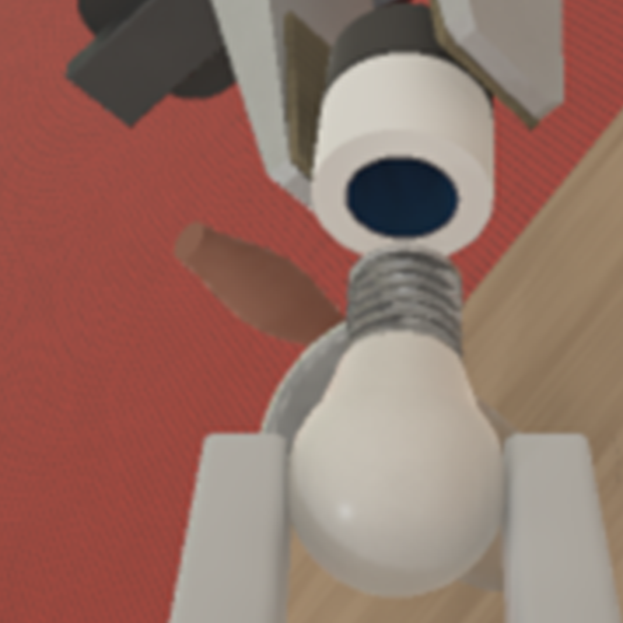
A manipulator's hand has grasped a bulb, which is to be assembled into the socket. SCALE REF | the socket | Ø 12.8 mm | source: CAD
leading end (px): [406, 280]
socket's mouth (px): [401, 198]
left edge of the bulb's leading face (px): [349, 277]
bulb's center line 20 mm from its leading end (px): [398, 440]
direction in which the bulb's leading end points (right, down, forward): [0.04, -0.73, 0.69]
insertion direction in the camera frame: [0.05, -0.71, 0.70]
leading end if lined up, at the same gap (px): [395, 294]
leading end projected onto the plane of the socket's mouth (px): [412, 184]
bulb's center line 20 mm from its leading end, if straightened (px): [396, 436]

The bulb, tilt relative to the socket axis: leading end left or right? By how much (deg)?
1° left

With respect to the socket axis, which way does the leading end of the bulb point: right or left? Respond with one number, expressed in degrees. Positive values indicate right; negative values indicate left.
-1

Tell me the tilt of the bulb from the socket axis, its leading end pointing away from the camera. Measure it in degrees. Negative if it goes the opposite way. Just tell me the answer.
-1

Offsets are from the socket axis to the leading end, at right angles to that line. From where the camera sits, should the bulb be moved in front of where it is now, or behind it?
behind

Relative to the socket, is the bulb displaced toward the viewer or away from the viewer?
Toward the viewer

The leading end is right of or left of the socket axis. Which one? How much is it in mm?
1.0 mm right

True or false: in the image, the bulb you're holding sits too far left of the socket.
False
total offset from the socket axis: 2.5 mm
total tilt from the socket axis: 2°
